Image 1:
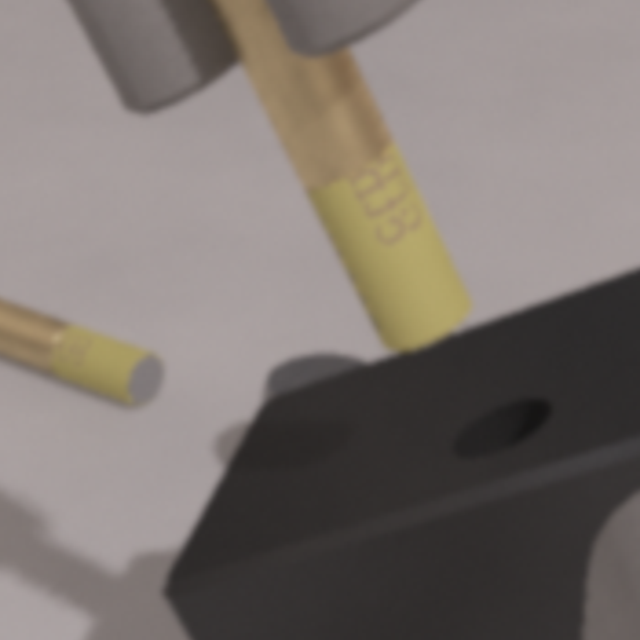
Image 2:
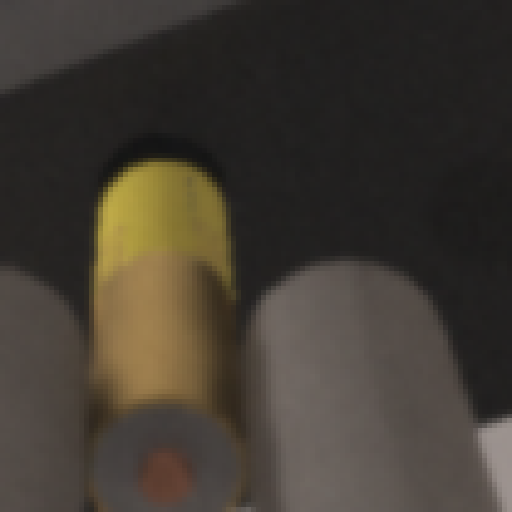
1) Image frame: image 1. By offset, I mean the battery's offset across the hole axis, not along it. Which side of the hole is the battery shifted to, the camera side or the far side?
The camera side, 2.5 mm.
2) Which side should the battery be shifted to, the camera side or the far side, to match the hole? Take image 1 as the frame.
The far side, 2.5 mm.
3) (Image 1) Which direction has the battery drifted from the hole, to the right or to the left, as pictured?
It has drifted to the left.
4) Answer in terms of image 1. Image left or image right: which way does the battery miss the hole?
Image left
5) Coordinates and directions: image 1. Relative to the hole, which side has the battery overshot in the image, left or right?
Left
